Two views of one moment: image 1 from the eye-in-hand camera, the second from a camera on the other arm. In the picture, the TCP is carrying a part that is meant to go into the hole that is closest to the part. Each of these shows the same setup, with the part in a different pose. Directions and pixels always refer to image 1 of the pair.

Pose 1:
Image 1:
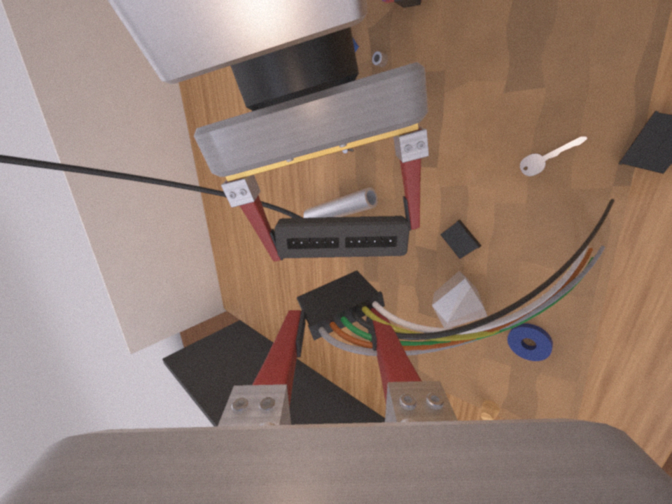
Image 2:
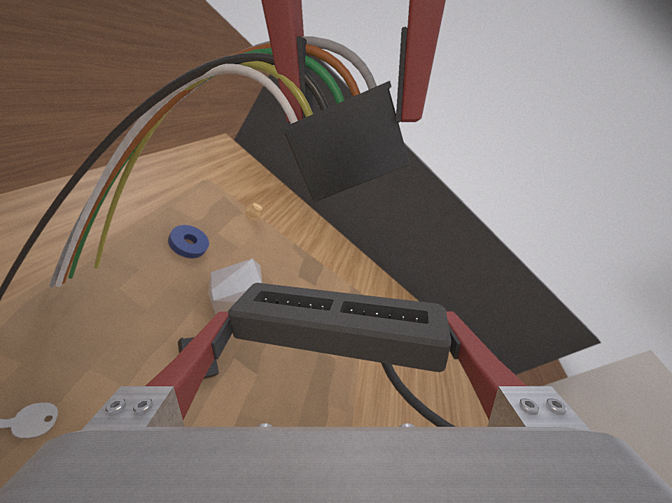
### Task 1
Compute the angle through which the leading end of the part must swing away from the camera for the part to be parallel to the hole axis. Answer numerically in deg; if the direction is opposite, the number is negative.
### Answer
-3

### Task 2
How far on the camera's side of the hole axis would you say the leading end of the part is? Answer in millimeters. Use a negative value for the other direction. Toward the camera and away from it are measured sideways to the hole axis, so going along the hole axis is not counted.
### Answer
-3.1

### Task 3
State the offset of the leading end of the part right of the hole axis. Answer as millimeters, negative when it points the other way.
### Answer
13.1

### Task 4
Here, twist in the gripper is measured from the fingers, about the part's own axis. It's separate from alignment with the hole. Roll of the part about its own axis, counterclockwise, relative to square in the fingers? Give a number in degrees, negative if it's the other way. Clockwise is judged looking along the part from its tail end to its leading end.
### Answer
14

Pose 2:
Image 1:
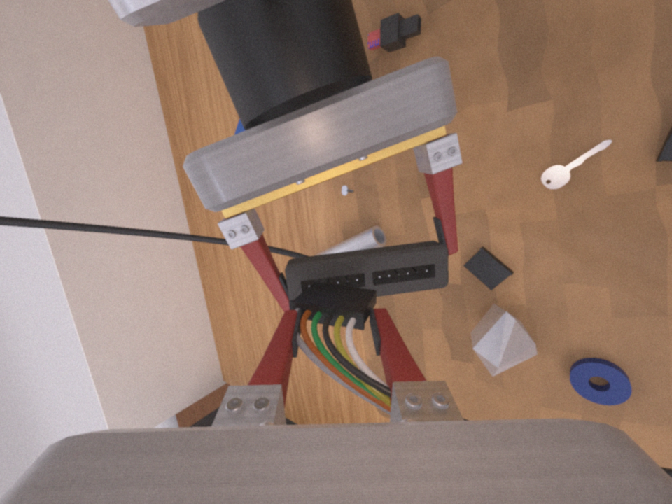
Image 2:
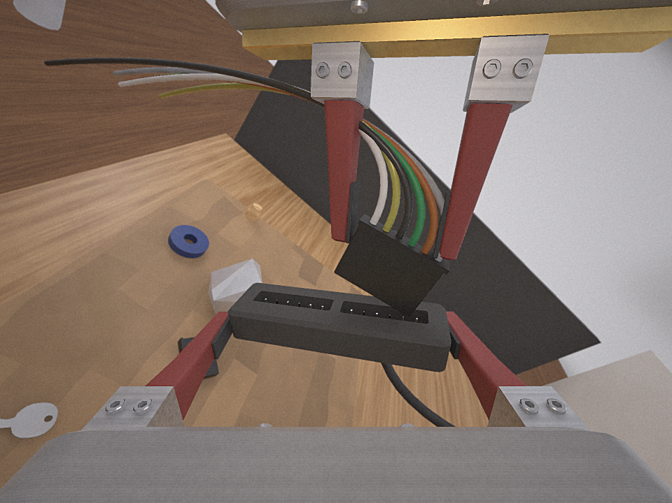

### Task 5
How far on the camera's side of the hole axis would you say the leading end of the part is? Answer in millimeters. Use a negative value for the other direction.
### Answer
-3.0

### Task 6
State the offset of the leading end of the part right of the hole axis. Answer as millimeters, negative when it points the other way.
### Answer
5.5

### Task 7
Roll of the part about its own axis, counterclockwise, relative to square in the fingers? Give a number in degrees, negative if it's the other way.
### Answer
1

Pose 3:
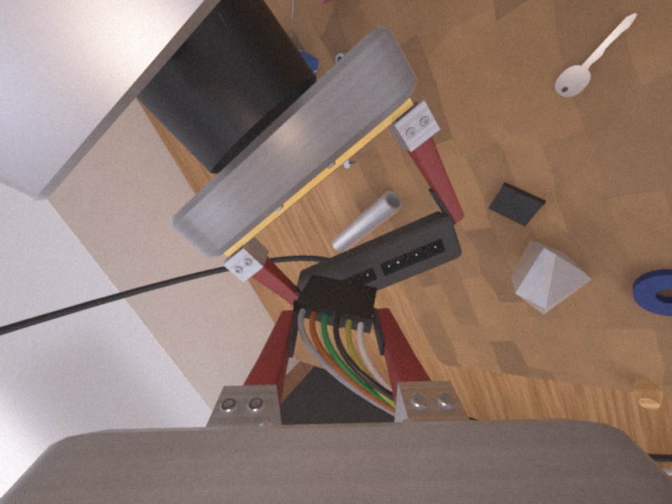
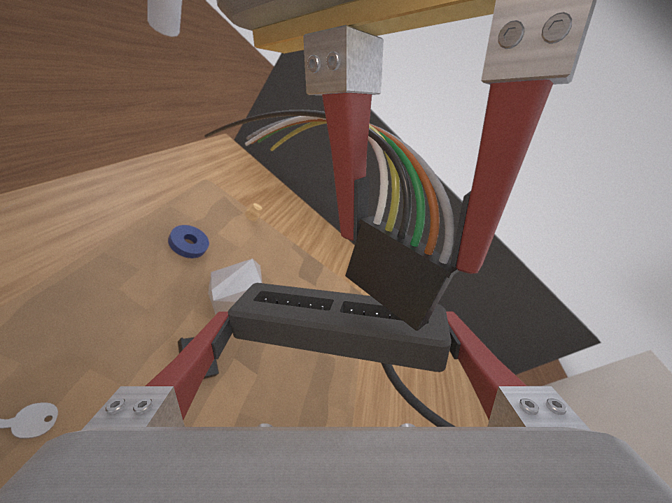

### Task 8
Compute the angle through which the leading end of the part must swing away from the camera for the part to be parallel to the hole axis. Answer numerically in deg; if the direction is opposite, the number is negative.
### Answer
5

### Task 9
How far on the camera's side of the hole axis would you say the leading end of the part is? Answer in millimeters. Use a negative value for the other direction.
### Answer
5.7

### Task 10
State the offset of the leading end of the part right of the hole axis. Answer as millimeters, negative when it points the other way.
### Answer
-1.7

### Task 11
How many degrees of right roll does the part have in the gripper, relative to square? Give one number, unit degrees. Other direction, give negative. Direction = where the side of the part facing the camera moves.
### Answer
6

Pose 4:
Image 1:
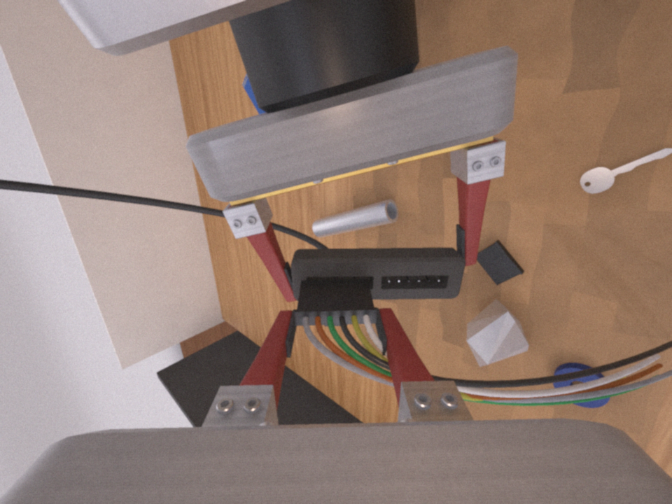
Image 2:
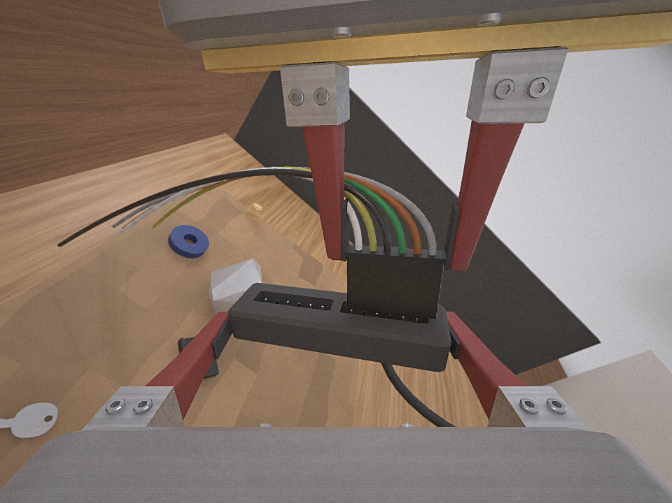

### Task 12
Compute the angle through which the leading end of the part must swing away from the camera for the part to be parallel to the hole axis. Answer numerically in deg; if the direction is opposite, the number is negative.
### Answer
3

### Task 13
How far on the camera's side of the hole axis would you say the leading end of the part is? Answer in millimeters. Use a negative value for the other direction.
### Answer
0.0

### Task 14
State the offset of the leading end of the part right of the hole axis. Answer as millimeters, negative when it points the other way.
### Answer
-3.1

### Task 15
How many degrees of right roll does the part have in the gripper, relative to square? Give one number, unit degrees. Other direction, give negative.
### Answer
0

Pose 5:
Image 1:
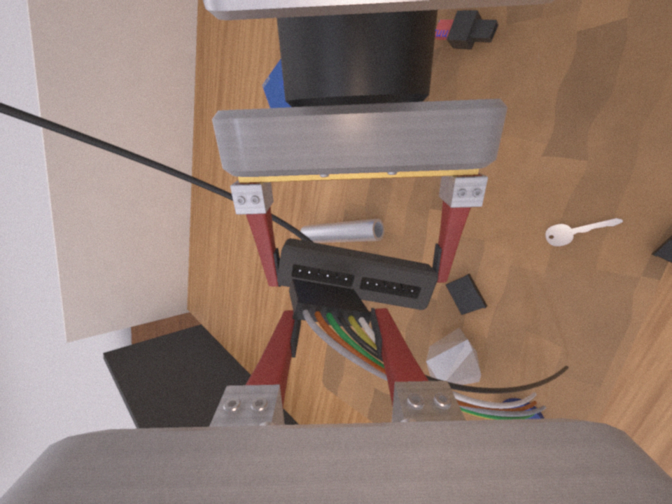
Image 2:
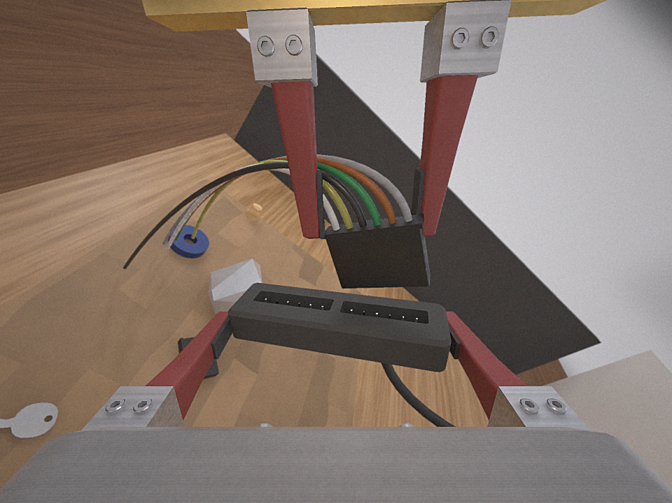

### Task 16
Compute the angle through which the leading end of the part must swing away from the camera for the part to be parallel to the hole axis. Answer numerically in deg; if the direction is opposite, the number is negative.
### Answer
-2

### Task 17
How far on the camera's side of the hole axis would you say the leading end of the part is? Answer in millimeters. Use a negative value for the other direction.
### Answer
-2.3

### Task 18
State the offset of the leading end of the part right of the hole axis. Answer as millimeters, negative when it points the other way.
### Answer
0.4

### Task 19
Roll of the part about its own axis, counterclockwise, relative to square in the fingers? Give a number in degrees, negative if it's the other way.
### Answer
-18

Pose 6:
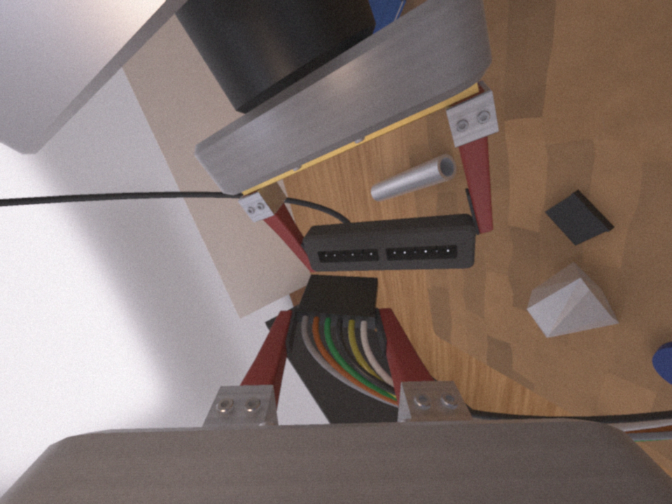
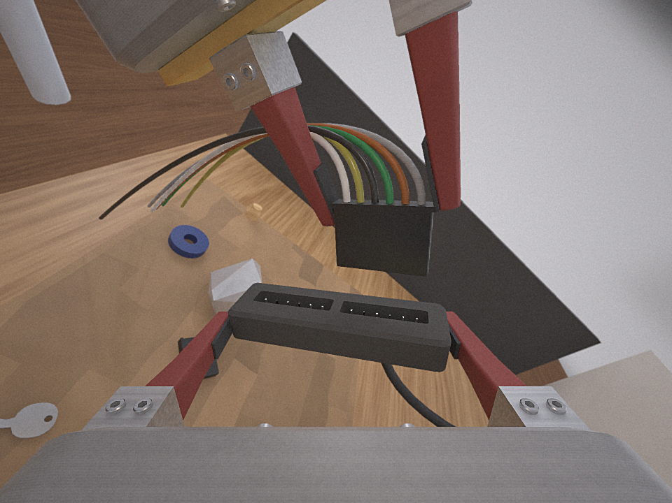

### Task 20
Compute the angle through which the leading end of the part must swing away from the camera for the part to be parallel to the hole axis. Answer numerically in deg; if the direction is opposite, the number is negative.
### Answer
3

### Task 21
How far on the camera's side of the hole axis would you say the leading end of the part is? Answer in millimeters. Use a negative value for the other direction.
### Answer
-1.3

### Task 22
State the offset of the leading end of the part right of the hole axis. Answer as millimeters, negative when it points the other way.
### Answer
3.3

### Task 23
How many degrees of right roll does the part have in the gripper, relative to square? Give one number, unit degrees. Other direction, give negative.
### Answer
-6
